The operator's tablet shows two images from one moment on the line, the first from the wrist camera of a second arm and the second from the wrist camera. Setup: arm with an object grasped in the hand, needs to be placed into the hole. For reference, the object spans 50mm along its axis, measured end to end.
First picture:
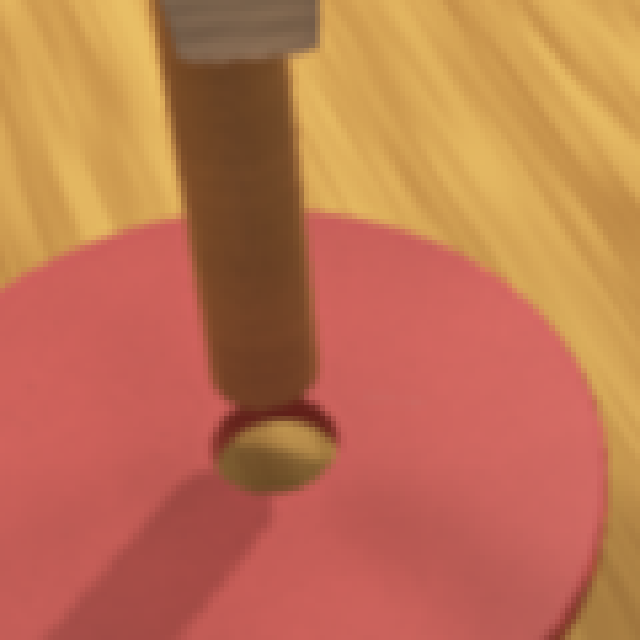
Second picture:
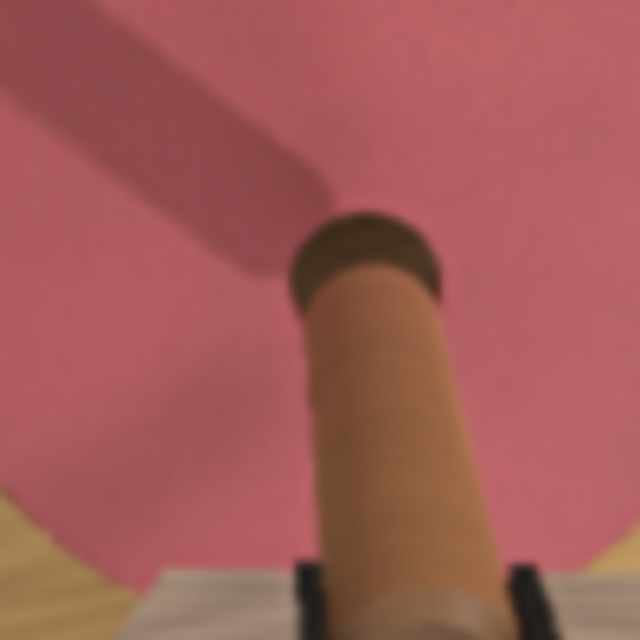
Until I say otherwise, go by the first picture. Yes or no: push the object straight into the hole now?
Yes. It's lined up and straight, so slide it straight in.
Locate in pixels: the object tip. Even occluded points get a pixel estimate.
(266, 376)
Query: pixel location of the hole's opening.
(275, 443)
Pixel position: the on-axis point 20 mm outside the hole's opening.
(253, 275)
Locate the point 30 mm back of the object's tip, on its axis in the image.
(228, 88)
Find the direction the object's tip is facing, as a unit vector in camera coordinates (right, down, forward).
[-0.01, 0.70, 0.71]
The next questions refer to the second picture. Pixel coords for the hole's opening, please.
(365, 285)
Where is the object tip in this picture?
(371, 324)
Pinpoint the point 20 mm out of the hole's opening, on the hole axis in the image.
(381, 386)
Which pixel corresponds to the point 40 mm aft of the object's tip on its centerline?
(412, 590)
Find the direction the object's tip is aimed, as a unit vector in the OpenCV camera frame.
[0.00, -0.21, 0.98]
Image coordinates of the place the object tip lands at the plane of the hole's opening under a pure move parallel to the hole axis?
(365, 285)
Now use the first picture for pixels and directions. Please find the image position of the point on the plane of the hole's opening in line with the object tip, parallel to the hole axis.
(275, 443)
